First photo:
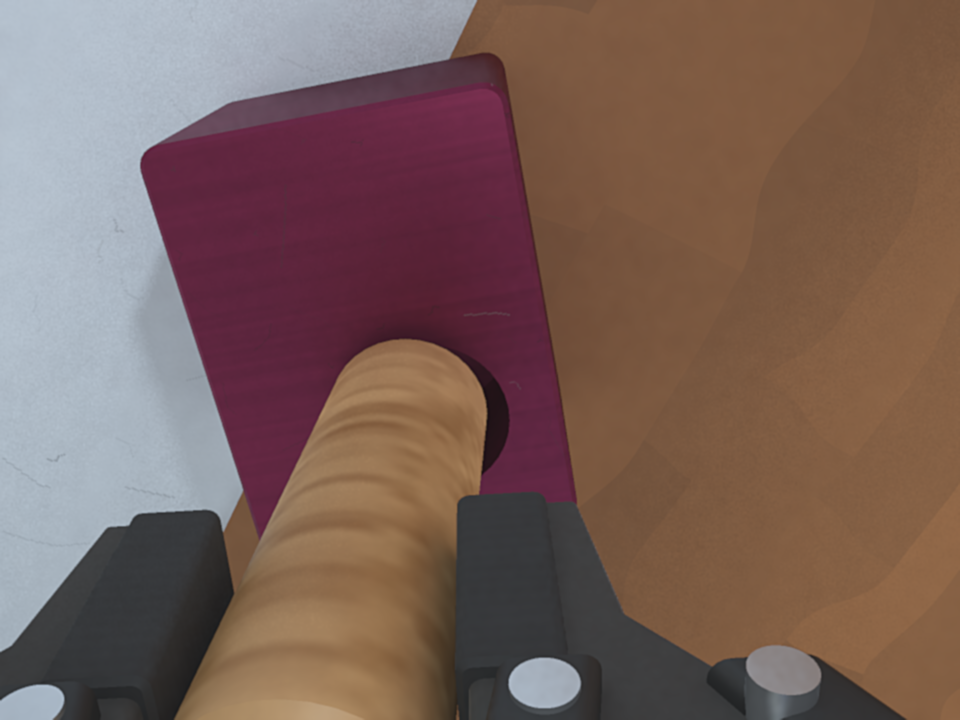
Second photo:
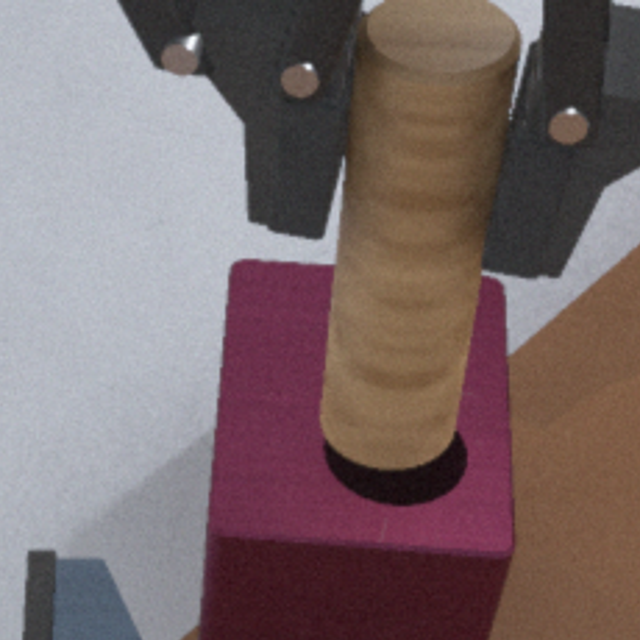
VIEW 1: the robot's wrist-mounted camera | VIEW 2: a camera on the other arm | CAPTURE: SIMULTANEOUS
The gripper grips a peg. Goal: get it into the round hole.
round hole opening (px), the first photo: [427, 420]
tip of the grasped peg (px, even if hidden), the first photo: [409, 409]
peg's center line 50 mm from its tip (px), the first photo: [342, 650]
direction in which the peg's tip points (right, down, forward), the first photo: [0.05, -0.37, 0.93]
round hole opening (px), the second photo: [395, 451]
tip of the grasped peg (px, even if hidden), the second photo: [386, 426]
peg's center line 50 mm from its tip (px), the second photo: [423, 157]
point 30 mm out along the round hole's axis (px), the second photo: [423, 306]
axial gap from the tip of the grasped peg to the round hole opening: 2.2 mm
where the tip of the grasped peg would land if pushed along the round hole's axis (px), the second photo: [384, 436]
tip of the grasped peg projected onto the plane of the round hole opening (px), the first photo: [410, 401]

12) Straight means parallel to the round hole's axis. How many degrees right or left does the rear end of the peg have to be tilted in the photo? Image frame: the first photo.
2° right.

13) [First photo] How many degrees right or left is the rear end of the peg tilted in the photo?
2° left.

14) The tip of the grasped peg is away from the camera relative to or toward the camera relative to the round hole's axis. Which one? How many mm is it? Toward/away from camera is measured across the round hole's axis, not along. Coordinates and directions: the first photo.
toward, 2.4 mm

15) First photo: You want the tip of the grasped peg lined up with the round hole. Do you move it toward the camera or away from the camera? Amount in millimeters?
away, 2.4 mm

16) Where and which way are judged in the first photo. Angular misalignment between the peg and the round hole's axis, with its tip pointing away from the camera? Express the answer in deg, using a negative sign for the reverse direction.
1

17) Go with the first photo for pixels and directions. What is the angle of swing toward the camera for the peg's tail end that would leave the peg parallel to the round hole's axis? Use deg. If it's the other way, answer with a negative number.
-1
